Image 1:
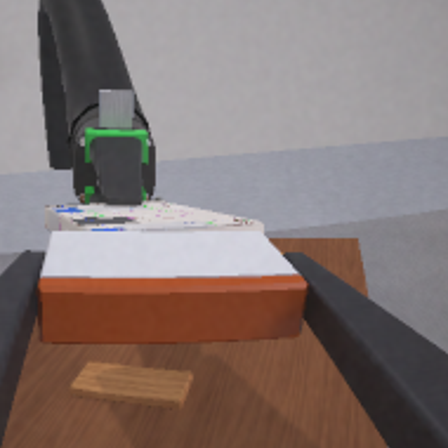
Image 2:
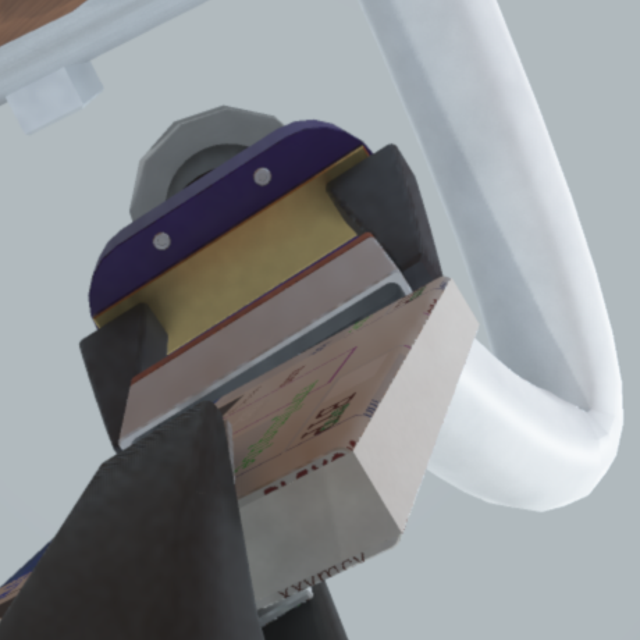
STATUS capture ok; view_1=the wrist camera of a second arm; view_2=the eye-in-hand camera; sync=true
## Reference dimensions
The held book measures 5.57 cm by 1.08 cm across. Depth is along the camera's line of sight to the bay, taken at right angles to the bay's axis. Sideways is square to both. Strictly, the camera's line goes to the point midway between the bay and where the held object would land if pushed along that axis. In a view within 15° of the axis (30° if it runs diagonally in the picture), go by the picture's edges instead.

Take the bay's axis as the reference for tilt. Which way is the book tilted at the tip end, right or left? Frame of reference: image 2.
Right

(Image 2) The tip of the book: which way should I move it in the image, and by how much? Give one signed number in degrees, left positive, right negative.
17°

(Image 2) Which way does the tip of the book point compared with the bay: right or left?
Right

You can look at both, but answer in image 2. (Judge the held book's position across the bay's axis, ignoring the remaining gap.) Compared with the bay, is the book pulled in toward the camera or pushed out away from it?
Pulled in

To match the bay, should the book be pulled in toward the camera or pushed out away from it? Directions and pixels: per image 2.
Pushed out

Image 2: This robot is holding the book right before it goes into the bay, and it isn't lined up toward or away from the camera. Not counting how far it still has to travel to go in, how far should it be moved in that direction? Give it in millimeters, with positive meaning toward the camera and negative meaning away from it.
-3 mm

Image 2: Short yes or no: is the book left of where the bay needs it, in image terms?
No

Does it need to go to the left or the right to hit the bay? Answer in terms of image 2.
left

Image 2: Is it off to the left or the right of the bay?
right

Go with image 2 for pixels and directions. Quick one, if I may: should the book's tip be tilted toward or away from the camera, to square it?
Toward

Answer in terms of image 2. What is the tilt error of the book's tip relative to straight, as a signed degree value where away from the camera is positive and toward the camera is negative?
+6°

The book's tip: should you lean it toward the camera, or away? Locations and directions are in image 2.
toward
